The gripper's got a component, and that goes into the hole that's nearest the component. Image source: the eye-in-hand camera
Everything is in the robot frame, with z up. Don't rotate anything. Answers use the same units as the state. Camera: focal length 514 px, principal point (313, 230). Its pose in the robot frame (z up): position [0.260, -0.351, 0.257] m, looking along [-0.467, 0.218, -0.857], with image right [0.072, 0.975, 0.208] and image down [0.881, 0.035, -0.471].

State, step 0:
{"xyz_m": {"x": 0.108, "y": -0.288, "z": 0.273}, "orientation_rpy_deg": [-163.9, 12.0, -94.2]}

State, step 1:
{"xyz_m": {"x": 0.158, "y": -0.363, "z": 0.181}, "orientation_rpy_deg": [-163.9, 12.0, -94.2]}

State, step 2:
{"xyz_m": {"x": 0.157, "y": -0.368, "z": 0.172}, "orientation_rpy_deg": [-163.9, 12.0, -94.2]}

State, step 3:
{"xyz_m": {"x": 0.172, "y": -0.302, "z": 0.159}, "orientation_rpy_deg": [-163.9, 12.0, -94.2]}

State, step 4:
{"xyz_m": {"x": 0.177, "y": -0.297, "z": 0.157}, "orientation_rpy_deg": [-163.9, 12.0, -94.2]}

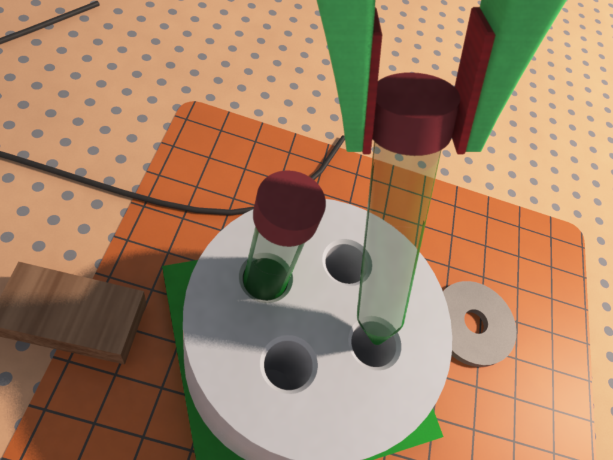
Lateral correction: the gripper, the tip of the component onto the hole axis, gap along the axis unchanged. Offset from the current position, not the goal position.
{"x": 0.000, "y": 0.000, "z": 0.000}

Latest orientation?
[-163.9, 12.0, -94.2]

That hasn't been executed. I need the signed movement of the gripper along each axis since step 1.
{"x": 0.019, "y": 0.066, "z": -0.024}

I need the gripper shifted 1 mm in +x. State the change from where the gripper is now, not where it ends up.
{"x": 0.001, "y": 0.000, "z": 0.000}
